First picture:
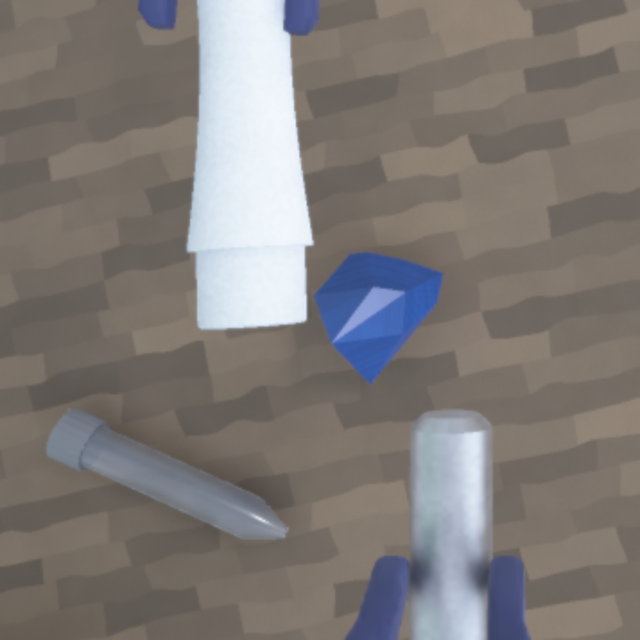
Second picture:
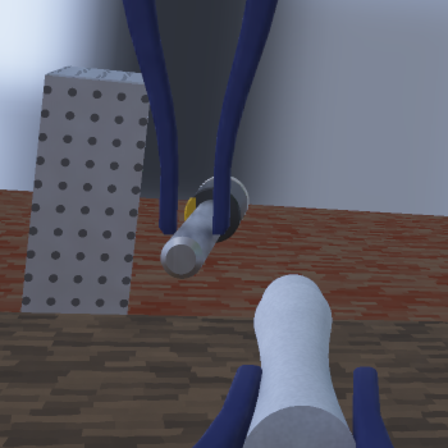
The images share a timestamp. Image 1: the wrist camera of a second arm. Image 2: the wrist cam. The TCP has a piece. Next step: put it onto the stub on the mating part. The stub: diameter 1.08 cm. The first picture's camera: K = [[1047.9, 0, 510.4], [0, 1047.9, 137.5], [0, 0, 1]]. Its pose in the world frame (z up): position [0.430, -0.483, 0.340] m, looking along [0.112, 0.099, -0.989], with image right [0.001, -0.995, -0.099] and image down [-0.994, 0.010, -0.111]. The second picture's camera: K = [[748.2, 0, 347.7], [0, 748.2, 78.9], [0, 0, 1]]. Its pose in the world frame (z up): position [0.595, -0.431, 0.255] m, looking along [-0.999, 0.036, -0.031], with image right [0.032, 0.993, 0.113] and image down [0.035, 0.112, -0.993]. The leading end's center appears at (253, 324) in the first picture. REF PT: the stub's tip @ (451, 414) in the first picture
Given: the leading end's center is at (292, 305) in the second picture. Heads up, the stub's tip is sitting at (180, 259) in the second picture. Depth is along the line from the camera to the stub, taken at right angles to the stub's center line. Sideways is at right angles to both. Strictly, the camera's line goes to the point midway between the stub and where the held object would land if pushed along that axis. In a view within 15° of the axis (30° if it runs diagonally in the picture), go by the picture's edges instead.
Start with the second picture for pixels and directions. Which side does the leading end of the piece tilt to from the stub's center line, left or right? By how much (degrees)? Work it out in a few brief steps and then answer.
Leading end at (292, 305)
50 mm back along its center line: (296, 404)
If it were straight, that would be at (280, 401)
The difference has a component of 16.7 px right
At about 5.85 px/mm, that's 16.7 / 5.85 = 2.9 mm
Its tail end leans asin(2.9 / 50) = 3° that way, so its leading end points left
=> 3° left

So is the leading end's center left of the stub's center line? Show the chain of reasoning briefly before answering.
Leading end at (292, 305), stub at (180, 259)
Gap along the axis ≈ 11.1 mm
Pushed straight on, it lands at (294, 290)
Its miss has a component of 117.0 px right
Scale that way ≈ 3.99 px/mm
Offset = 117.0 / 3.99 = 29.3 mm
=> no
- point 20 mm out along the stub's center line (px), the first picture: (452, 261)
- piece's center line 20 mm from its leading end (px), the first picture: (249, 182)
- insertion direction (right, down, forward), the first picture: [0.00, 0.99, -0.10]
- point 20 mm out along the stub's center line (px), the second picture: (163, 283)
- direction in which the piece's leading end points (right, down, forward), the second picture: [-0.09, -0.04, 1.00]
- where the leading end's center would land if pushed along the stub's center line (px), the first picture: (251, 405)
